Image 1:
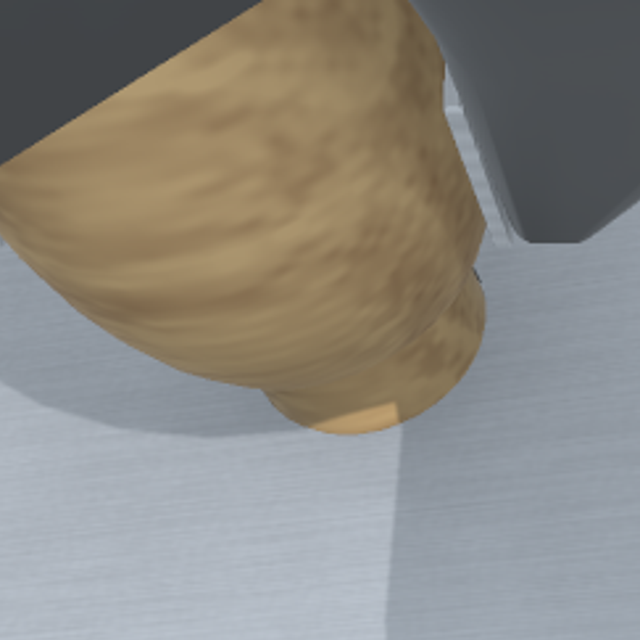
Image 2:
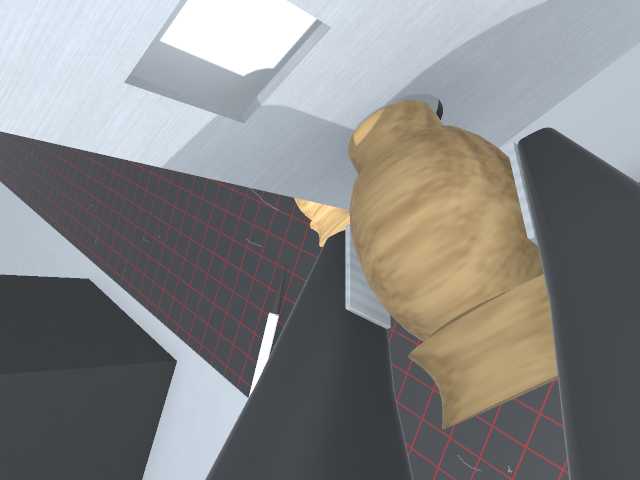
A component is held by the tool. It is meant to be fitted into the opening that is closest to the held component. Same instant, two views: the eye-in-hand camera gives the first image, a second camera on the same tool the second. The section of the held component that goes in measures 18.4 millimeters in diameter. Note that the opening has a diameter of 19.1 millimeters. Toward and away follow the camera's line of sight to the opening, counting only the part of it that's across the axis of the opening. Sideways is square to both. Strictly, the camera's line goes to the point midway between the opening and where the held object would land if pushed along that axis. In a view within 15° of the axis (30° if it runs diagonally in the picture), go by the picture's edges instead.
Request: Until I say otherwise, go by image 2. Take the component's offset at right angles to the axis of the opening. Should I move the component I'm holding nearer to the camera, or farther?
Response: I should move it farther.

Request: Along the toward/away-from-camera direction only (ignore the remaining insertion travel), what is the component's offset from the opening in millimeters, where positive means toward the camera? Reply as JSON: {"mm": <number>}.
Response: {"mm": 1.4}

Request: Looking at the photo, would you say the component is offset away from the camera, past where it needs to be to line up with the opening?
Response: No

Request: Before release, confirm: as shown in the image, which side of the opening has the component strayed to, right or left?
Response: Left
